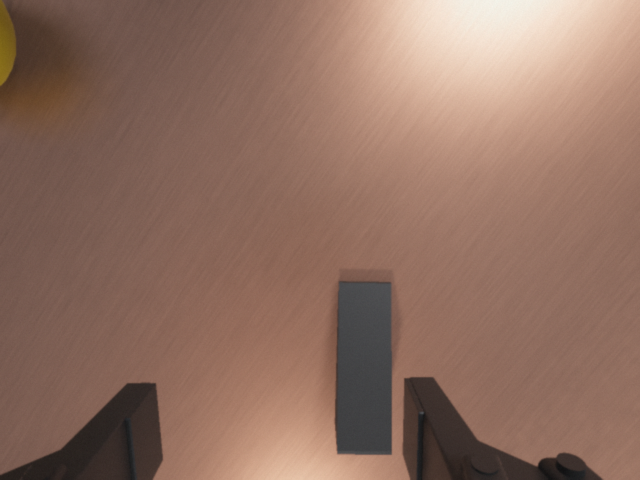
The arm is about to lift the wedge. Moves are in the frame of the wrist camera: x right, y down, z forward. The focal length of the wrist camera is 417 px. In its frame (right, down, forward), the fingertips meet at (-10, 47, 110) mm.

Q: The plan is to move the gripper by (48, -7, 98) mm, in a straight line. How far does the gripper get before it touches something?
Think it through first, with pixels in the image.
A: Path of the gripper's tip: (281, 418) to (396, 320)
Height above the table: 117 mm to 20 mm
Nothing is in the way.
Answer: All the way

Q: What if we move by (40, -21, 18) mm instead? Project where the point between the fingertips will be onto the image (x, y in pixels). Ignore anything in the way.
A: (416, 323)

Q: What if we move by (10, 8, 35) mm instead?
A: (321, 399)

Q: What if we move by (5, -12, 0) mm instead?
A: (301, 374)

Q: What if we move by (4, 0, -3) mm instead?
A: (296, 423)

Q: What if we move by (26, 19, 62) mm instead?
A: (357, 399)

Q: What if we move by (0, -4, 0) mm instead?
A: (281, 403)

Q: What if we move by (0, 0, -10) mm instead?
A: (278, 437)

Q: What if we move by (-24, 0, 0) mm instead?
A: (191, 418)
